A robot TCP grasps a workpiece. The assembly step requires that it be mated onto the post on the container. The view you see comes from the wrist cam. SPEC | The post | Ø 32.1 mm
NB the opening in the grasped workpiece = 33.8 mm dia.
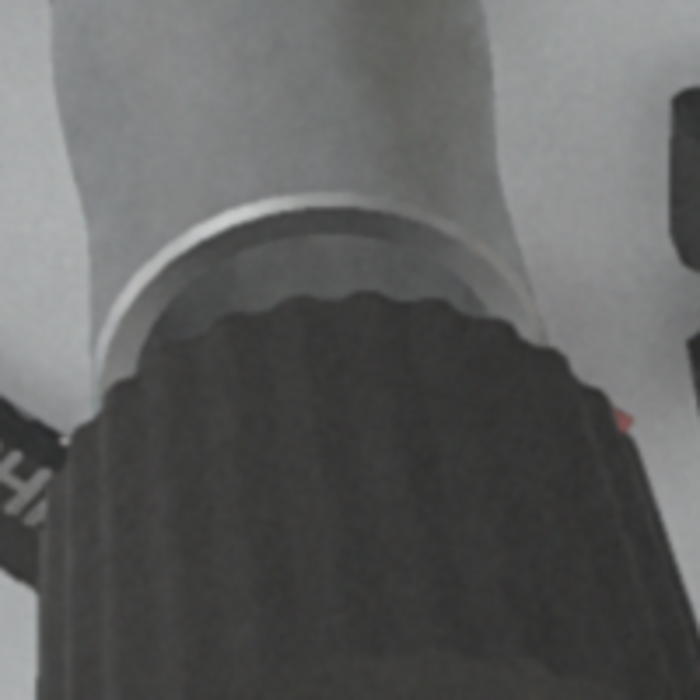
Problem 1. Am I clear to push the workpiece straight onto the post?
Yes. It's lined up and straight, so slide it straight on.
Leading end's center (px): (344,545)
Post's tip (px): (321,393)
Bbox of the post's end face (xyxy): [100, 206, 541, 567]
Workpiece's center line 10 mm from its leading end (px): (362,659)
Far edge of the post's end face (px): (347,565)
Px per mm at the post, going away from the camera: 11.7
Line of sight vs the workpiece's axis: 41°
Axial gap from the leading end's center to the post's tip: 15.5 mm
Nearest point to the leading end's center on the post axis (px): (344,545)
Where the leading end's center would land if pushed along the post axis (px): (321,393)
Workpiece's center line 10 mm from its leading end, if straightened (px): (362,659)
